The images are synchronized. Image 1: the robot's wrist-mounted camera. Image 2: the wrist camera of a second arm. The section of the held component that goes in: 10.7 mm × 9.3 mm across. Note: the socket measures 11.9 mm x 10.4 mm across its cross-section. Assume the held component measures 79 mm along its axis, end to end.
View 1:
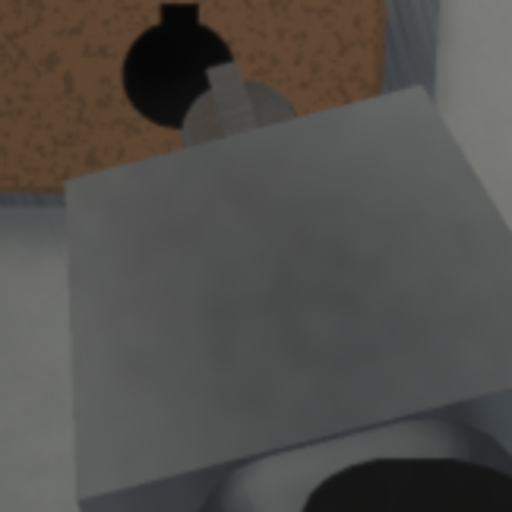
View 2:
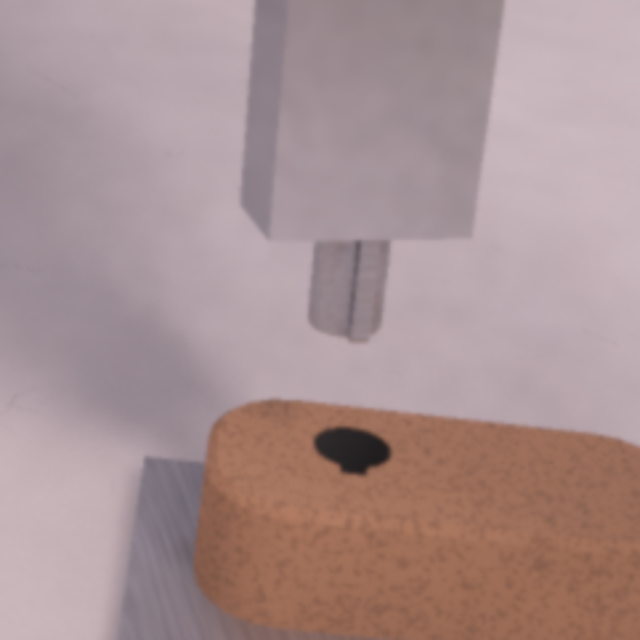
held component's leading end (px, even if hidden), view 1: [240, 132]
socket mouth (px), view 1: [179, 74]
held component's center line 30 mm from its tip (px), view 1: [306, 354]
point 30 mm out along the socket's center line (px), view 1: [199, 212]
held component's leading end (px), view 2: [344, 323]
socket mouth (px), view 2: [352, 447]
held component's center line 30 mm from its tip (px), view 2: [369, 84]
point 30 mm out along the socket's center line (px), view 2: [389, 237]
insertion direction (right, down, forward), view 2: [-0.15, 0.86, 0.49]
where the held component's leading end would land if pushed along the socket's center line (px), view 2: [323, 450]
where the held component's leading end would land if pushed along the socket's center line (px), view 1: [222, 58]
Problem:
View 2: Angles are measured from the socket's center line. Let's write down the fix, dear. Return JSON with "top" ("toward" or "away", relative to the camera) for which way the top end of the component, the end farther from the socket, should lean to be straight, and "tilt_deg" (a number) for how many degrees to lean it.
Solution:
{"top": "toward", "tilt_deg": 4}
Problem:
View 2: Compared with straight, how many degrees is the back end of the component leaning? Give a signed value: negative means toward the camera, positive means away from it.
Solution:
+4°
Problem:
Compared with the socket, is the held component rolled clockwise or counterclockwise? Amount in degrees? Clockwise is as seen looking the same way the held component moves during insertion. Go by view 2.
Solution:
counterclockwise, 16°
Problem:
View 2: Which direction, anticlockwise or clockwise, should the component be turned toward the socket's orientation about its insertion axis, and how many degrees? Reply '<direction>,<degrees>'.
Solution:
clockwise,16
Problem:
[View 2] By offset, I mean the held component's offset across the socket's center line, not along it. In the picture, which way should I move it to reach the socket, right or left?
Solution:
right
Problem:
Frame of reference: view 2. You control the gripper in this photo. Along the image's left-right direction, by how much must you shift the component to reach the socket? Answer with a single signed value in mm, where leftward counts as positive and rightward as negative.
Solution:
-4 mm
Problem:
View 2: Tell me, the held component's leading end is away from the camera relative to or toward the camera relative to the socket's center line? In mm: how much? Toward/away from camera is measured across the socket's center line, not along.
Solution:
toward, 2 mm
